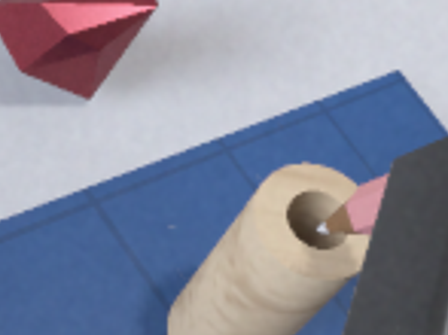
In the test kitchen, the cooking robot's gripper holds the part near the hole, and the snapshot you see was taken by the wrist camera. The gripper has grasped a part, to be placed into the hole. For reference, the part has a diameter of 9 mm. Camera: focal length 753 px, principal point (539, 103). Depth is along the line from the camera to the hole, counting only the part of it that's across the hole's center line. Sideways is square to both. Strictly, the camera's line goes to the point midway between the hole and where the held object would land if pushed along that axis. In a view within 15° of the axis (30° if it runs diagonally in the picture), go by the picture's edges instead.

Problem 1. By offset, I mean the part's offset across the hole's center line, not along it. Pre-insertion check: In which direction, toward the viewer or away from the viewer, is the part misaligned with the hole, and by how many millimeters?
Toward the viewer, 1.8 mm

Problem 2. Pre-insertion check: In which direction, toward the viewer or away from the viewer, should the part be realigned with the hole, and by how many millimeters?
Away from the viewer, 1.8 mm

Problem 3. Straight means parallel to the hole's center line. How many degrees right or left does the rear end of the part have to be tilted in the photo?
17° left.

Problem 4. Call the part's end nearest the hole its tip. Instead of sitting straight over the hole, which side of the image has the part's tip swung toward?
Left

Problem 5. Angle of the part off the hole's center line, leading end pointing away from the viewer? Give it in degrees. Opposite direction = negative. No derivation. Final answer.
4

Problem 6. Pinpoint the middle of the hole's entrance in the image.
(319, 219)

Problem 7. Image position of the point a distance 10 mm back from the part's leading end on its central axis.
(355, 216)

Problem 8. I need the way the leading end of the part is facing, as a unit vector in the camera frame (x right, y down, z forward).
[-0.76, 0.32, 0.57]

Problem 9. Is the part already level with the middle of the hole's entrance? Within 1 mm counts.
Yes

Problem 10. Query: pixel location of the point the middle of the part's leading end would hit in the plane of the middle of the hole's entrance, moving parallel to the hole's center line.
(319, 230)
